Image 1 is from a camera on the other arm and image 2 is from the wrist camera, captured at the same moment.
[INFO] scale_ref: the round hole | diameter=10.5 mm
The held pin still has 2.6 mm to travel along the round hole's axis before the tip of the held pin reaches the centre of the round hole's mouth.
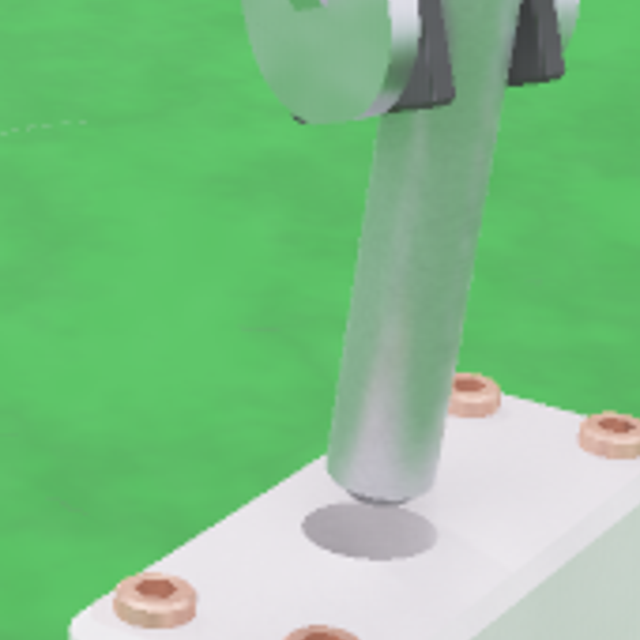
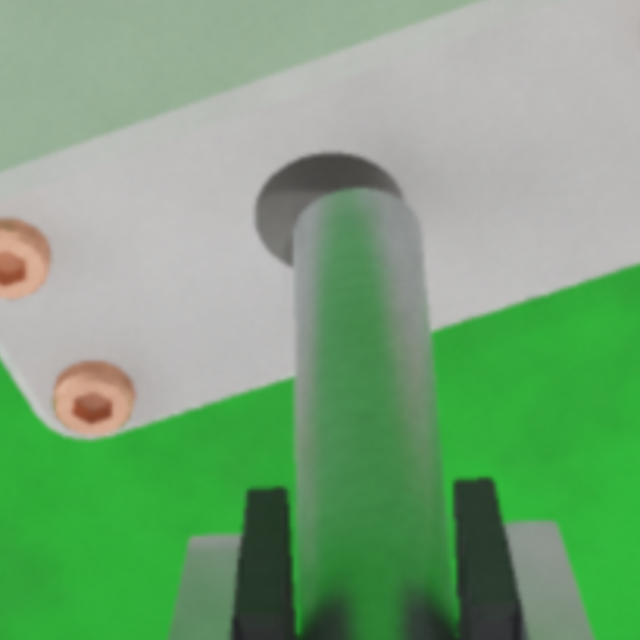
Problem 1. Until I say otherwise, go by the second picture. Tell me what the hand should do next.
Tilt the held pin's tail end 7° closer to the camera, pivoting on its leading end. Move the held pin 1.8 mm left and 1.3 mm farther from the camera. Then slide it straight in.

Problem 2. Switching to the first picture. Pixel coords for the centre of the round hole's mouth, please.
[369, 530]

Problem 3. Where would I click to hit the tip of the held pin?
[377, 488]

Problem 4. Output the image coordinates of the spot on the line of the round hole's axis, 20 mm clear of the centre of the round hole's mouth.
[390, 285]

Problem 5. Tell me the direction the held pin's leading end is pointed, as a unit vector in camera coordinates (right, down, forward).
[-0.12, 0.84, 0.53]

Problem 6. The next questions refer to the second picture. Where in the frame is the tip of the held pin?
[357, 220]

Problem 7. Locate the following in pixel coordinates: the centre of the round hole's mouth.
[329, 215]

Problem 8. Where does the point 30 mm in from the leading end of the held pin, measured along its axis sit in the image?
[376, 603]

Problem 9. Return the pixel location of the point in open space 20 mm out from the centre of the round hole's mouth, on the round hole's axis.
[341, 417]

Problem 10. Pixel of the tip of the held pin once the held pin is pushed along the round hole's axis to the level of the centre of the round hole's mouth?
[355, 197]

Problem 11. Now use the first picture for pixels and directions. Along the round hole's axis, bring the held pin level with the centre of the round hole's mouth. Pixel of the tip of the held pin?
[375, 518]
